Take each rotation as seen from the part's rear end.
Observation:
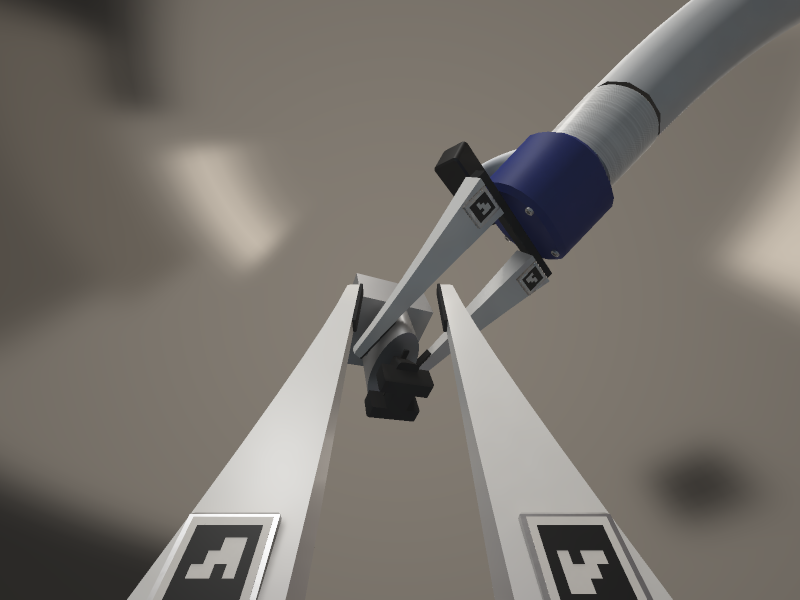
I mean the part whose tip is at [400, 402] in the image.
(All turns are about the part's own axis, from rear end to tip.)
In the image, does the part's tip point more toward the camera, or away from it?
Toward
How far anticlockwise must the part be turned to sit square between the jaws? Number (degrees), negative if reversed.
28
